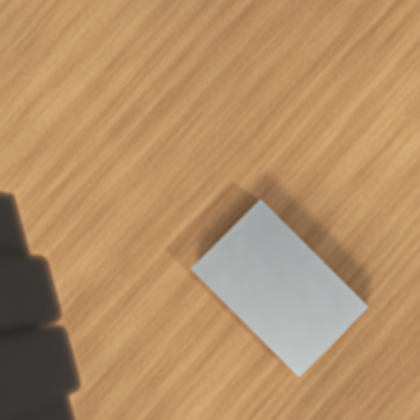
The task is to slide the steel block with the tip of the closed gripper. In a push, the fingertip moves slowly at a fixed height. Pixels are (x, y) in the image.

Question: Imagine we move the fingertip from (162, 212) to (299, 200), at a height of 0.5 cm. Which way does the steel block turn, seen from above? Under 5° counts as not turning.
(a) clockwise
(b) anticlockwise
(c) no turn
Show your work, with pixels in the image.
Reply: In the image, it goes mostly right.
The center of mass is at (281, 287).
The push's line passes above the center of mass.
Pushing right, above the center of mass, turns it clockwise.
Answer: a
